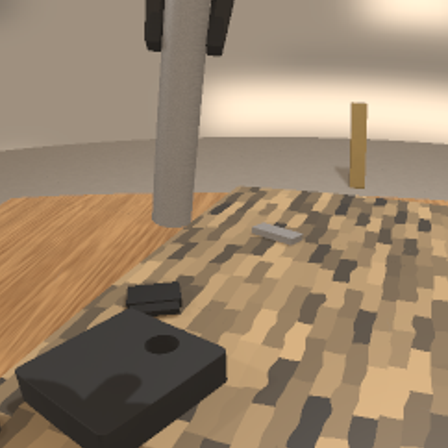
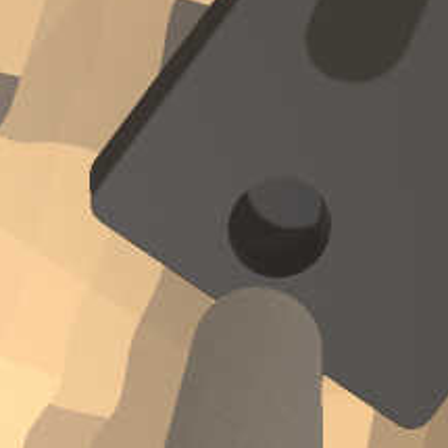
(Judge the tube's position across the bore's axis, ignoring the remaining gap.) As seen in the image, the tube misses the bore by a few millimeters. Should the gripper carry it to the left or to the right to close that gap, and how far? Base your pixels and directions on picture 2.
To the right, 9.1 mm

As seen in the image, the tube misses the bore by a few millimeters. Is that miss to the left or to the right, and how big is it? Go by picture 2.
To the left, 9.1 mm

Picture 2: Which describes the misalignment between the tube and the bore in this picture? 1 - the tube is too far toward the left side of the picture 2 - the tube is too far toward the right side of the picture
1

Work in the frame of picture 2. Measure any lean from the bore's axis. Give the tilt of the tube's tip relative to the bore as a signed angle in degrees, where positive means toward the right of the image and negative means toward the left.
+6.6°

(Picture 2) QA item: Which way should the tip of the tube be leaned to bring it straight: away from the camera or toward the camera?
The tip should be leaned 7.5° toward the camera.

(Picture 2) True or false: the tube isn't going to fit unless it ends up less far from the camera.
False
